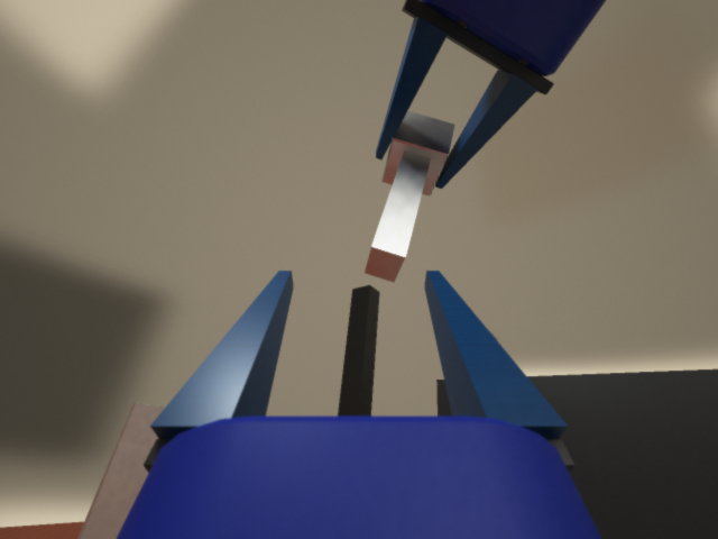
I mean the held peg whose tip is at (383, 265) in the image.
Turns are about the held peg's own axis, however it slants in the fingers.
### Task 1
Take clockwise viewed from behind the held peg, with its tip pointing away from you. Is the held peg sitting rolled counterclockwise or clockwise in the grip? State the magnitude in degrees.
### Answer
15 degrees clockwise
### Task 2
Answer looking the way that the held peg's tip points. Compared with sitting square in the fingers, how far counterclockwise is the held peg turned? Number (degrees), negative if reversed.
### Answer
-15
